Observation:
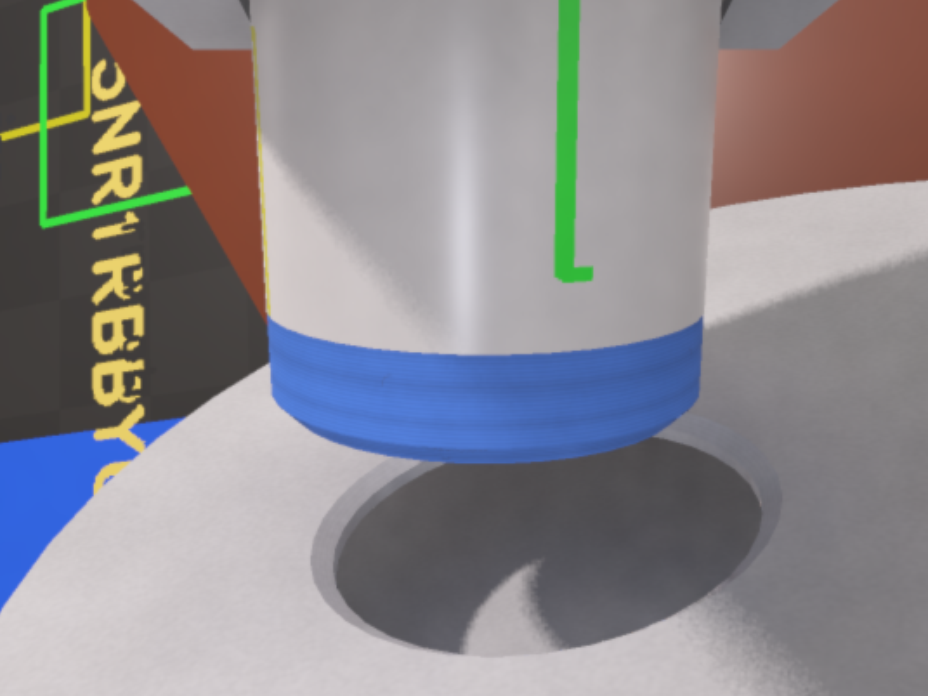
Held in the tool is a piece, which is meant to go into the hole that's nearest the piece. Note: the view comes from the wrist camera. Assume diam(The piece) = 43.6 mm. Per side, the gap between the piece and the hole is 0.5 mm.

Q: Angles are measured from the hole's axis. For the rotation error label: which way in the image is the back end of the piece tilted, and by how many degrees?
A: Right, 11°

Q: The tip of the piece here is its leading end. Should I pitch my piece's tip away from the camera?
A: Yes.

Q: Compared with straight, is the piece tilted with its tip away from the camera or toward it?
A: It's tilted with its tip toward the camera.

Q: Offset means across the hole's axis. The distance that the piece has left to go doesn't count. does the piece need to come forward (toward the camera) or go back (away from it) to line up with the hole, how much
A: forward, 5.1 mm

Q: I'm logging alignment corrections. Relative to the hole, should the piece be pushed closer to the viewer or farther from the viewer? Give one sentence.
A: It should be pushed closer to the viewer.

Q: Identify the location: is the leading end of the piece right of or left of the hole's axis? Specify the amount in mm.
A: 3.5 mm left

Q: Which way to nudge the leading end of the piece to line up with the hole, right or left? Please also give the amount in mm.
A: 3.5 mm right

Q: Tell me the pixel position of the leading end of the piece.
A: (485, 399)

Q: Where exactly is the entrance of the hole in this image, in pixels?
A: (540, 508)

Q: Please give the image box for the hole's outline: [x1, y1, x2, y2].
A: [331, 410, 760, 642]

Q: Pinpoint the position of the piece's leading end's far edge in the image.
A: (475, 352)

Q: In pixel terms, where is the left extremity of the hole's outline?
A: (330, 547)

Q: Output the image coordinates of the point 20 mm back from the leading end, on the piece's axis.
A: (485, 205)

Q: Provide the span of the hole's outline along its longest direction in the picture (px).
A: 434

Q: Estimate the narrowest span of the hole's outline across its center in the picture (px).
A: 221

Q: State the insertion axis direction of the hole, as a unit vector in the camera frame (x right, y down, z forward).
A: [0.18, 0.89, 0.41]

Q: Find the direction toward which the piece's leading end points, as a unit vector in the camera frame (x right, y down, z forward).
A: [0.00, 0.96, 0.29]

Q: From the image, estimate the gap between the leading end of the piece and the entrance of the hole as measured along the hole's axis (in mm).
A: 11.0

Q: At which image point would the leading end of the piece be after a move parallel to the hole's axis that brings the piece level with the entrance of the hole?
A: (503, 490)

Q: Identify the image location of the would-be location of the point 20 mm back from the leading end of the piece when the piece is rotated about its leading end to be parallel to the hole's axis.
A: (449, 213)
